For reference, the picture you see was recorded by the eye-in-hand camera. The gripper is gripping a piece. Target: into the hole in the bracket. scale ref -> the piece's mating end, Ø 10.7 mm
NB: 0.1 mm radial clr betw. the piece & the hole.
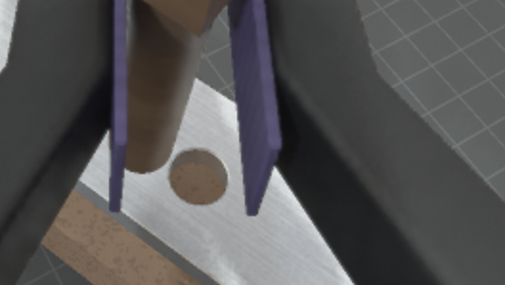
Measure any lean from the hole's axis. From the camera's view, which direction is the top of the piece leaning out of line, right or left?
Right

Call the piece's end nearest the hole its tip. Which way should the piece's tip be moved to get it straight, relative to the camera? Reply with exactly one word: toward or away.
toward

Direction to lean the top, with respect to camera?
Away from the camera.

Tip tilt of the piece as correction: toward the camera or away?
As correction, the tip should be tilted 3° toward the camera.

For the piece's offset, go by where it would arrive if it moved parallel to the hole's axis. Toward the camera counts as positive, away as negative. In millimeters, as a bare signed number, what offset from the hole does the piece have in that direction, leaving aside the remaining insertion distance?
8

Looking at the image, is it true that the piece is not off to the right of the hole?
Yes
